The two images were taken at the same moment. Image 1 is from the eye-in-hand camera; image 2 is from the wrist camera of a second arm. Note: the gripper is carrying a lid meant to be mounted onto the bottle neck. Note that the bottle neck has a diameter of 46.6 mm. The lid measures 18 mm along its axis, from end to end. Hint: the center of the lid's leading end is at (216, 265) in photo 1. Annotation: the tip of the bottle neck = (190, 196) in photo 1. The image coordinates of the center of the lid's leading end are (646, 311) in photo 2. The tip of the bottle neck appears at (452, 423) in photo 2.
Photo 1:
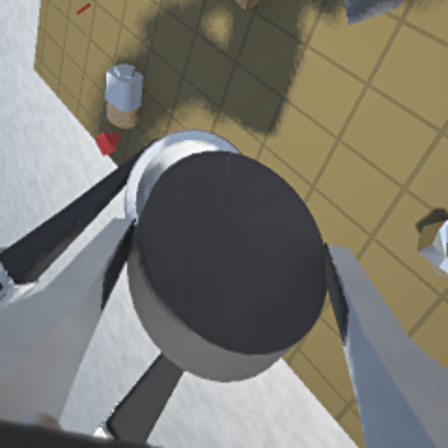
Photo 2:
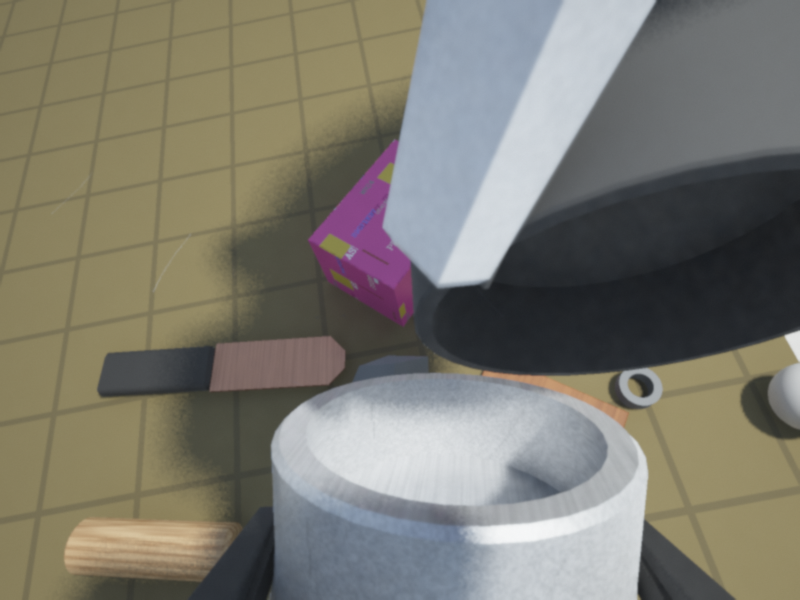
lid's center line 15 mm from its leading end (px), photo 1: (234, 238)
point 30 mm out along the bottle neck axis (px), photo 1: (183, 185)
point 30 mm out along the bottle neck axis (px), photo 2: (458, 192)
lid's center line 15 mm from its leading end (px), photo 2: (615, 200)
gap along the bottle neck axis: 16.7 mm
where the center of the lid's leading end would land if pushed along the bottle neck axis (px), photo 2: (633, 451)
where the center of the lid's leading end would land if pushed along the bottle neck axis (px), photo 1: (217, 263)
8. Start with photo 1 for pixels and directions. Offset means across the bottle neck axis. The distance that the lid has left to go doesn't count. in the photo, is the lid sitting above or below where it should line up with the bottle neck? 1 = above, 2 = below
2
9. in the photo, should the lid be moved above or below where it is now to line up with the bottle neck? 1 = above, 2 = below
1
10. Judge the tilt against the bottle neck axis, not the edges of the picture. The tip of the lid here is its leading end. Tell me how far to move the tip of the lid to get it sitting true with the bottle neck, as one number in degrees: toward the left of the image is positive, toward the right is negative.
-21°
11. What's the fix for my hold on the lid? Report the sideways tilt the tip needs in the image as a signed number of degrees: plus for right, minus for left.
21°
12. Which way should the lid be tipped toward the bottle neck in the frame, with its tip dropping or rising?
rising
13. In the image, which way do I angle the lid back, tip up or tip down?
Tip up
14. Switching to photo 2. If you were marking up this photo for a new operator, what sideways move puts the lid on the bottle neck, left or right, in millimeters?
Left, 21.8 mm
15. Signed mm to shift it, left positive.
21.8 mm
